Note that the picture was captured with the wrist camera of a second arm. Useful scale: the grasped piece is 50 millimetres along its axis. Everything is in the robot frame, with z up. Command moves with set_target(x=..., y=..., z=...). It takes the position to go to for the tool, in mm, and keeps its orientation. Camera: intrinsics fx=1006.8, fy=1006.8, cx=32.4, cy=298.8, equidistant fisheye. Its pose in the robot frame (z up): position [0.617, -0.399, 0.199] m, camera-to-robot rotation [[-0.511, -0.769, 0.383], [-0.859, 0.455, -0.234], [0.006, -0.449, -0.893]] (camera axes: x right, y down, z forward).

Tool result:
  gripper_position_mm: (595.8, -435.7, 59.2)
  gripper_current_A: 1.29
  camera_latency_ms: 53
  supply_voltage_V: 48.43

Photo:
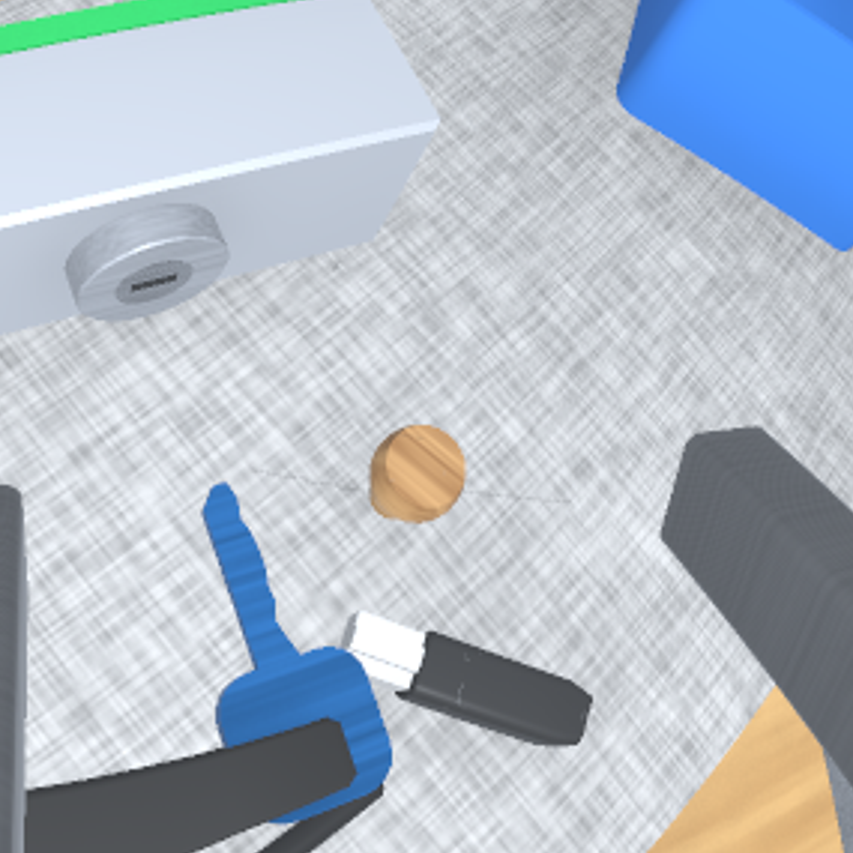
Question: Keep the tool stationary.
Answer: set_target(x=595.8, y=-435.7, z=59.2)

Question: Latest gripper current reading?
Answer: 1.29 A
